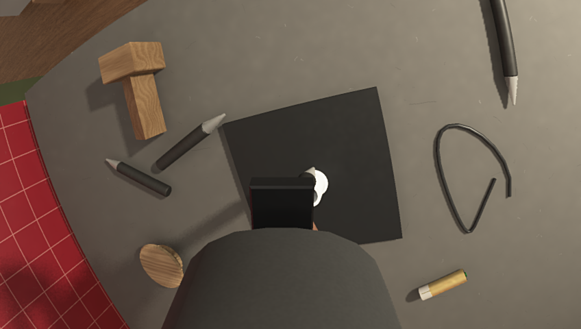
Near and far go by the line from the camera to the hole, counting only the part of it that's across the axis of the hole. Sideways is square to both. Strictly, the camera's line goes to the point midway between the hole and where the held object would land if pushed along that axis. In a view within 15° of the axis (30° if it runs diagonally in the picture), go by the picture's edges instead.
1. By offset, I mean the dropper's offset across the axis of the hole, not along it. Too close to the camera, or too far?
Too close.
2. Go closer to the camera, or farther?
Farther.
